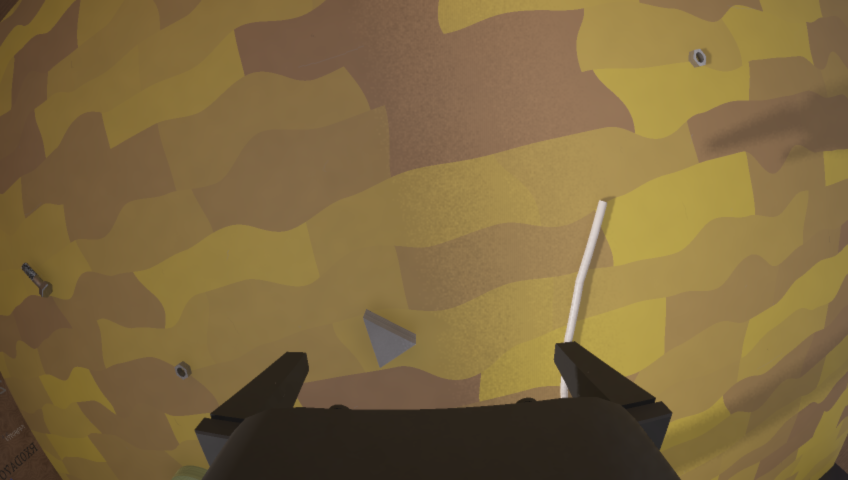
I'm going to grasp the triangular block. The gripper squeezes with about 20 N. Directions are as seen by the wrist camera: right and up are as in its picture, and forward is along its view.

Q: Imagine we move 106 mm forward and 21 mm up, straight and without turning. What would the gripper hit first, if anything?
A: Nothing

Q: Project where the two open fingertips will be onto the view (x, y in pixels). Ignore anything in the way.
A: [360, 270] and [495, 265]
